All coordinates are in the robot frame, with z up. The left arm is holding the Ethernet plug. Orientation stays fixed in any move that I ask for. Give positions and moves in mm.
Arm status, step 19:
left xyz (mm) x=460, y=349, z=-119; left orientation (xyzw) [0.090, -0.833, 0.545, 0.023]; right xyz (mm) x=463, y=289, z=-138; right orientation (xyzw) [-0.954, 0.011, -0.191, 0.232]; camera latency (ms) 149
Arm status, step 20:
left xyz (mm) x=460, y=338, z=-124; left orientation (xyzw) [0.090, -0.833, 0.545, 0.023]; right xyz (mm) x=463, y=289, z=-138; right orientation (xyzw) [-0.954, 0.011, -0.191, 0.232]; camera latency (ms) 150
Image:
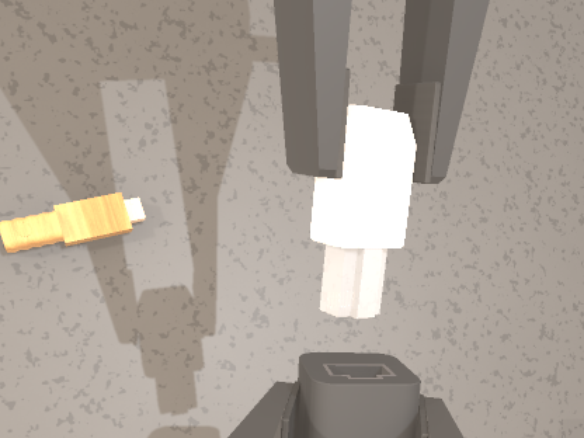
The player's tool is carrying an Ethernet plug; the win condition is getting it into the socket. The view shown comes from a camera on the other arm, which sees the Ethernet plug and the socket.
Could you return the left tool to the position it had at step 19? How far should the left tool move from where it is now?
x=0, y=11, z=5
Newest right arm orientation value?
[-0.954, 0.011, -0.191, 0.232]
